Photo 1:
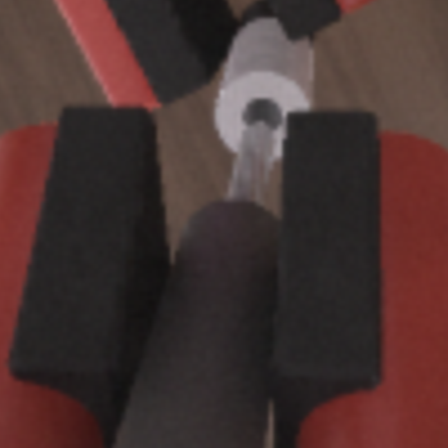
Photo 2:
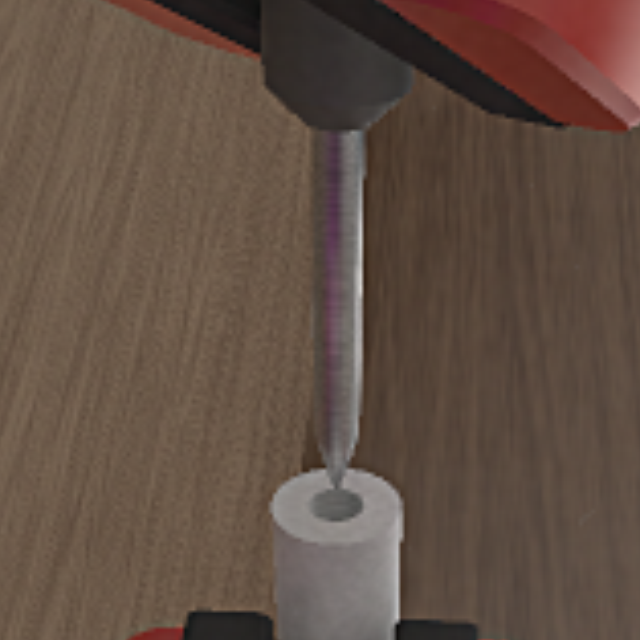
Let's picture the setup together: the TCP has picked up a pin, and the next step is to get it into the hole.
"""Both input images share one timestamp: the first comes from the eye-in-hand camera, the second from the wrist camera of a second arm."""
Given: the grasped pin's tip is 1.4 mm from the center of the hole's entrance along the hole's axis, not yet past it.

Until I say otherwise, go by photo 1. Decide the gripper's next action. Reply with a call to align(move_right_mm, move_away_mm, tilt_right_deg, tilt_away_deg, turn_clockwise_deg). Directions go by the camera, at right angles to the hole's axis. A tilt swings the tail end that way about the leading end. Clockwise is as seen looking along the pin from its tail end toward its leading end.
align(0.0, -0.1, 1, 0, 0)

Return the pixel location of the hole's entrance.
(262, 116)

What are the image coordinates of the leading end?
(262, 122)

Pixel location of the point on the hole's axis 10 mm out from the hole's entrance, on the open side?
(256, 156)

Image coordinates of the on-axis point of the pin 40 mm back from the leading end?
(214, 341)

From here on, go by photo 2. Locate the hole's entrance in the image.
(336, 504)

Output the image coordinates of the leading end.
(336, 487)

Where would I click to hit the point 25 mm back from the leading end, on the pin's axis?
(337, 116)

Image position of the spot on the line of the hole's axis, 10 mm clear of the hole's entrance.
(334, 375)

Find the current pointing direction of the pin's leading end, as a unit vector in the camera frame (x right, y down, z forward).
[-0.04, 0.80, 0.60]

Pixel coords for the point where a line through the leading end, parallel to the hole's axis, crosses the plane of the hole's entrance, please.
(336, 504)

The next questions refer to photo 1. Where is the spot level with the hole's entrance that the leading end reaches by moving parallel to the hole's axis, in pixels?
(262, 117)
